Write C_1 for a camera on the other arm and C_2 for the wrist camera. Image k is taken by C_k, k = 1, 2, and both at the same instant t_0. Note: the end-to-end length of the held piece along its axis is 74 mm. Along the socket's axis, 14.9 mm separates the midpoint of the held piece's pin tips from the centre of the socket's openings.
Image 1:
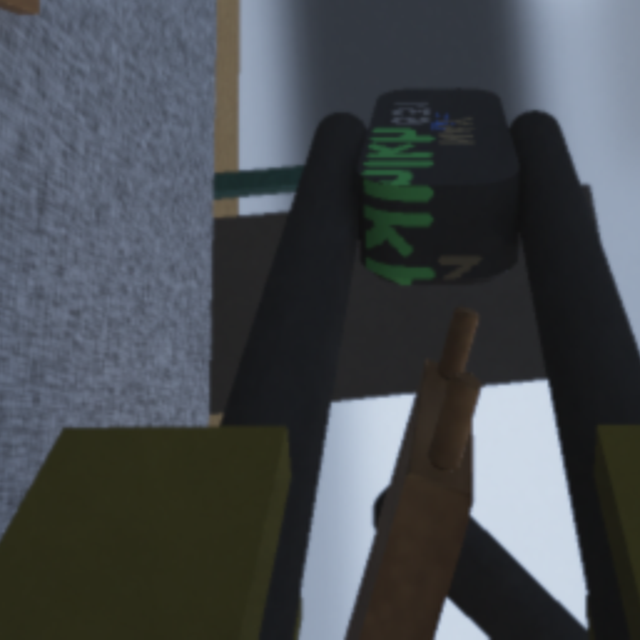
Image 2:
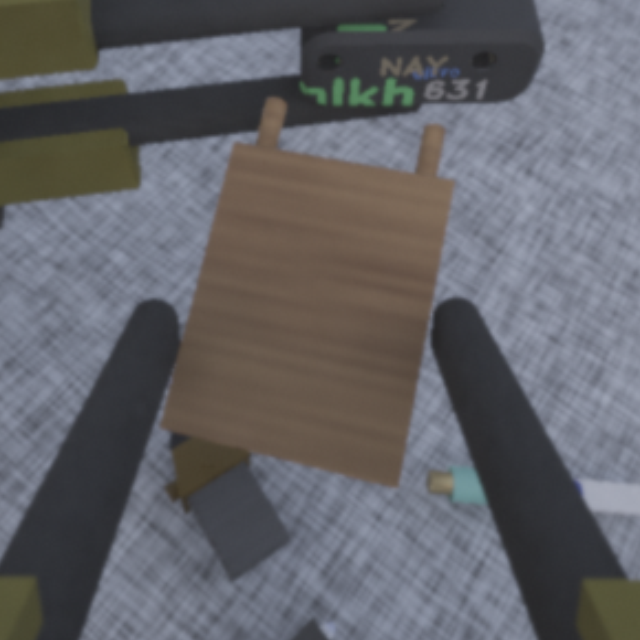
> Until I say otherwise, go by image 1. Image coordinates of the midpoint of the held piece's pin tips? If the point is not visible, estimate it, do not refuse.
(467, 339)
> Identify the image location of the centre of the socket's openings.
(464, 223)
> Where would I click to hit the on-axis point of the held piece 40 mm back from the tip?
(398, 578)
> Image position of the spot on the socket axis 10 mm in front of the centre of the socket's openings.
(464, 275)
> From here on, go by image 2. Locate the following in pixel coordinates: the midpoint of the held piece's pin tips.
(354, 113)
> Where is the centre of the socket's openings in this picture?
(405, 62)
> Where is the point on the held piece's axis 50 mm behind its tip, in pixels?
(305, 336)
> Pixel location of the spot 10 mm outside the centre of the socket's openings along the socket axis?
(409, 95)
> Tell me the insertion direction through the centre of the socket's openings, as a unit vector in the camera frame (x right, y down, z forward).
[0.01, -0.86, 0.51]
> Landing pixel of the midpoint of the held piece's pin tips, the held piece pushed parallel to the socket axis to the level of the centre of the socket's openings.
(351, 63)
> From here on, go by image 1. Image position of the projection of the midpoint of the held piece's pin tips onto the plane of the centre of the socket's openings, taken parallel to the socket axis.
(467, 255)
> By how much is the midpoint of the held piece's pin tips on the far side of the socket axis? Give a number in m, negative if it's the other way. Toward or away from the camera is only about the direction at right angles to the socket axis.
-0.0125
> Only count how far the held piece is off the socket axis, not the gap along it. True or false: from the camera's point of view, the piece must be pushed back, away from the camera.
True
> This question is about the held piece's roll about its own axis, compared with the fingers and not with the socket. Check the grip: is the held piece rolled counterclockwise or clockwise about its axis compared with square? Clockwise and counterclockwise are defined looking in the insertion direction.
Counterclockwise
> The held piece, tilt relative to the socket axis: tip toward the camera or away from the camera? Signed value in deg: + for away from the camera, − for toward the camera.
14
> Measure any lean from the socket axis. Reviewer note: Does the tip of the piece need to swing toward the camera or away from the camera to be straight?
The tip needs to swing 14° toward the camera.
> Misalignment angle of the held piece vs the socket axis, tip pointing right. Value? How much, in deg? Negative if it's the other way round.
17
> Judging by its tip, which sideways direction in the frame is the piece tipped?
Right
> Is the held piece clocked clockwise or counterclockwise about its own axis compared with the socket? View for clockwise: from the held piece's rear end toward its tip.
Counterclockwise
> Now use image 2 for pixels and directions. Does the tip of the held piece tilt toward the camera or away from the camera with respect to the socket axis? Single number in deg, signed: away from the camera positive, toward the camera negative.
-15
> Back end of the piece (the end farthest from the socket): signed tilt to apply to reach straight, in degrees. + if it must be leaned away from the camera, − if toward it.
-15°
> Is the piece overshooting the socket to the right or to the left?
left
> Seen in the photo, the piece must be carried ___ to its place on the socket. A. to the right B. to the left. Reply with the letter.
A
